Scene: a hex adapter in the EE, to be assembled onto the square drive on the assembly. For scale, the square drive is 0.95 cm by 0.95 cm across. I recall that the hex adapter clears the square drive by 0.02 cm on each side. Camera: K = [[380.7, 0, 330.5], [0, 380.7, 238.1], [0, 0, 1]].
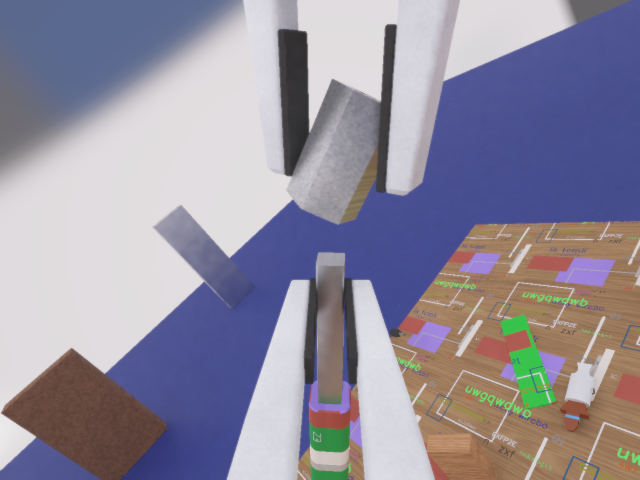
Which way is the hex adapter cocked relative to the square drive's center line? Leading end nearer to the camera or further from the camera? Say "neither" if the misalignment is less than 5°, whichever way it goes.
neither
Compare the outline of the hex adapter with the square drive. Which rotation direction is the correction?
Counterclockwise
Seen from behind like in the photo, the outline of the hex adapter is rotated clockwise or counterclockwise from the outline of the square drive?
clockwise
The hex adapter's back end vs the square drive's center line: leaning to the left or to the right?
Right
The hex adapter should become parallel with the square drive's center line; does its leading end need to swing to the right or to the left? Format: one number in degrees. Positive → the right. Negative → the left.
24
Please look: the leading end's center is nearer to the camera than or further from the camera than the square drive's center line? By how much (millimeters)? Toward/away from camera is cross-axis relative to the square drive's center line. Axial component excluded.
Nearer, 4.0 mm
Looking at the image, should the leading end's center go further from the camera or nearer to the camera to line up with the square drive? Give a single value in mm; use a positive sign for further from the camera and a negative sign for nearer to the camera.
4.0
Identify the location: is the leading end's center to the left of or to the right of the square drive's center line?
Left
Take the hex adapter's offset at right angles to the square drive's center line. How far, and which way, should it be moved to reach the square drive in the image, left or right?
3.2 mm right
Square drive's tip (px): [330, 259]
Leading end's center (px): [320, 205]
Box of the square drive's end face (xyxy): [315, 252, 345, 266]
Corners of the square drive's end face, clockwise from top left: [318, 252], [345, 253], [344, 266], [315, 265]
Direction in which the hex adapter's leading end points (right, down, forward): [-0.41, 0.83, 0.38]
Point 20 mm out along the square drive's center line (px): [331, 203]
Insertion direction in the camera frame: [0.00, 0.91, 0.42]
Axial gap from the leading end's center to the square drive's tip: 20.7 mm
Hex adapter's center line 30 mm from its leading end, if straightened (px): [320, 102]
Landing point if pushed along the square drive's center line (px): [321, 264]
